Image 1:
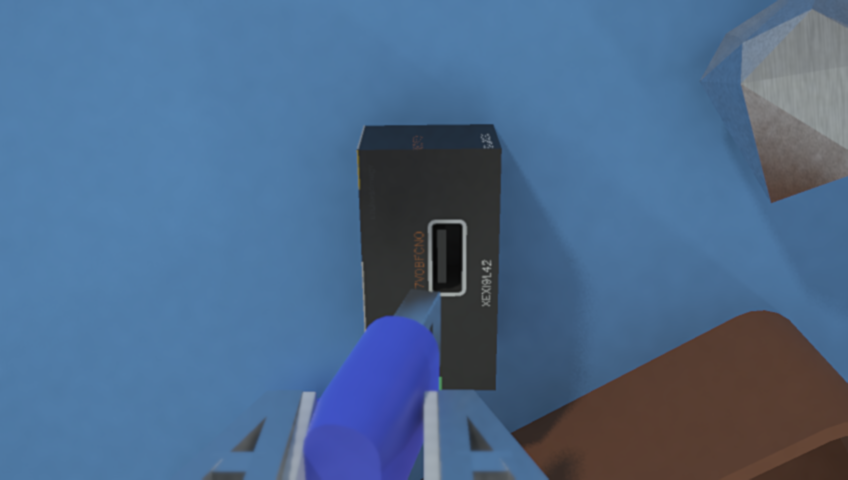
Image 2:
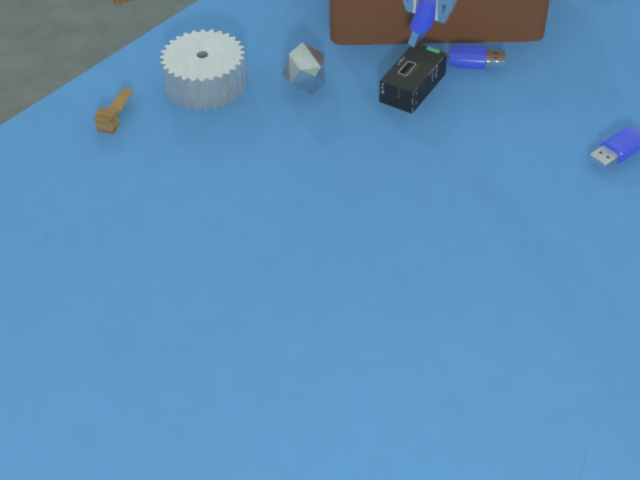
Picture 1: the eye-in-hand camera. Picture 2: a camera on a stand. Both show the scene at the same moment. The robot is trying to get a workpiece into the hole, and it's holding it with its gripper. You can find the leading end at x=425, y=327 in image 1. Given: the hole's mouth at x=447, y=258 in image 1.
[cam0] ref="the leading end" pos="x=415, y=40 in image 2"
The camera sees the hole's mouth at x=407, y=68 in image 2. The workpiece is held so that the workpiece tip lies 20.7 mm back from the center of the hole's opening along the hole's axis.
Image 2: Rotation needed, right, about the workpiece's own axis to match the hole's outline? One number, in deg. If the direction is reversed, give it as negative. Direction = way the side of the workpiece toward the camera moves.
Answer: +0.6

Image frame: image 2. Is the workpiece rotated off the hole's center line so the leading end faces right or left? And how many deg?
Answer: left, 13.8°

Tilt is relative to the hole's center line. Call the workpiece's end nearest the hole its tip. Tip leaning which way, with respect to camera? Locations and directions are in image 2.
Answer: Away from the camera.

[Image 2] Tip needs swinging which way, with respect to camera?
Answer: Toward the camera.
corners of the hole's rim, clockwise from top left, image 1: x=431, y=223, x=463, y=222, x=462, y=292, x=432, y=293
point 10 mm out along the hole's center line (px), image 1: x=449, y=283
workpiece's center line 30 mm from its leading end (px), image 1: x=356, y=453
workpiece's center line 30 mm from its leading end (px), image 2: x=429, y=3
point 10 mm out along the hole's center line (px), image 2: x=407, y=55
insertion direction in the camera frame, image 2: [0.02, 0.68, 0.73]
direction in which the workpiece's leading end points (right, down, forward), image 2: [-0.21, 0.57, 0.79]
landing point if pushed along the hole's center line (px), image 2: x=413, y=68
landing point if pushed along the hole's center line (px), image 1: x=425, y=269

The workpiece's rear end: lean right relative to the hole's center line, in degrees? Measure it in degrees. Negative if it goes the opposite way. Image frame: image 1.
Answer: -15.0
